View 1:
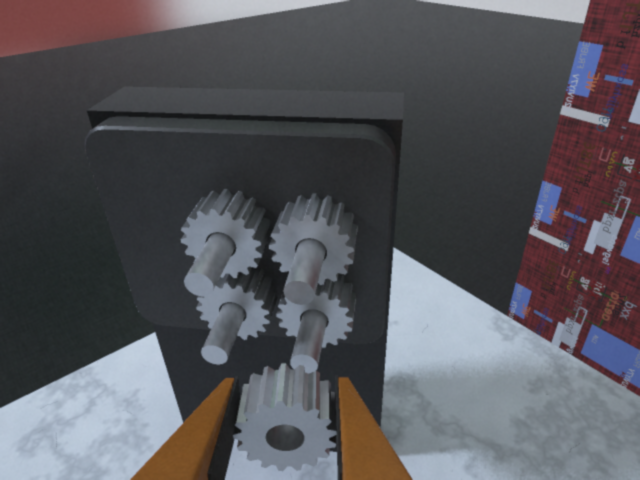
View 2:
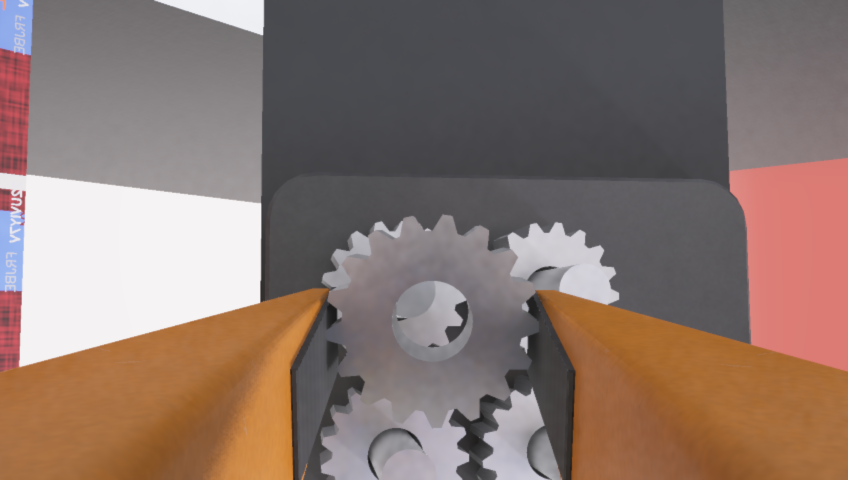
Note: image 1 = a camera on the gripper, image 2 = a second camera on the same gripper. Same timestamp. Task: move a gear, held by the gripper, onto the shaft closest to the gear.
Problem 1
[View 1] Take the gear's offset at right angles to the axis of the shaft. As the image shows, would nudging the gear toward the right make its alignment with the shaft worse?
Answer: No
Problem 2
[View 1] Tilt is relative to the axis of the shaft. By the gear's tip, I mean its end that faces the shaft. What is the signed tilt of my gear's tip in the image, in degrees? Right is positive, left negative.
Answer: -7°
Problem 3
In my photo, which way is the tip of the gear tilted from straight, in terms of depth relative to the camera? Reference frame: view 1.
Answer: Away from the camera
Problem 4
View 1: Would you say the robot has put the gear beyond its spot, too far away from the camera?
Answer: No
